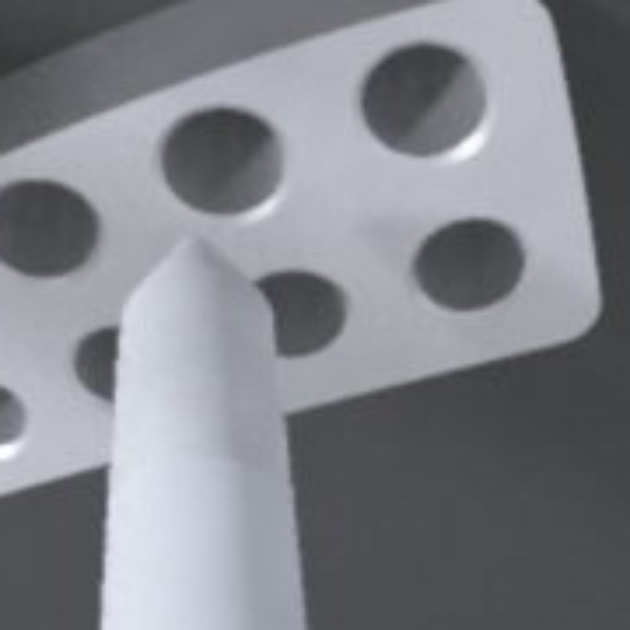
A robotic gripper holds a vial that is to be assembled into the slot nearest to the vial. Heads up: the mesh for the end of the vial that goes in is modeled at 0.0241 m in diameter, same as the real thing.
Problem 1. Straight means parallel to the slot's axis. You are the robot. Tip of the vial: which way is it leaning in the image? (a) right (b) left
b
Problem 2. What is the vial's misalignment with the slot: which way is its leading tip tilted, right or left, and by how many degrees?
Left, 2 degrees
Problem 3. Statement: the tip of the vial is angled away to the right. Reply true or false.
false
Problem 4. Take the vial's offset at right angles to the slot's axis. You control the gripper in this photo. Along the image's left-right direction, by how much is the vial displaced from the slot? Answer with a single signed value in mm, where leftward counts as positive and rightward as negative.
+4.8 mm
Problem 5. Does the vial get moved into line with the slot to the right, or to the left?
right
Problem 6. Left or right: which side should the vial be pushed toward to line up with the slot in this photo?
right
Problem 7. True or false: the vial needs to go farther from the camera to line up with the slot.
True
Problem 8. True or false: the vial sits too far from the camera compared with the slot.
False
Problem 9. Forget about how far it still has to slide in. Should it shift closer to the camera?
No
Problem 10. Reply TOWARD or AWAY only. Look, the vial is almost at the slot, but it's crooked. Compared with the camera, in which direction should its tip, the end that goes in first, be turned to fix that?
AWAY
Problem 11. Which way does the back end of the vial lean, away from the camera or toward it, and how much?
Away from the camera, 2 degrees.
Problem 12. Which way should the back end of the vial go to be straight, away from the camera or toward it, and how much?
Toward the camera, 2 degrees.
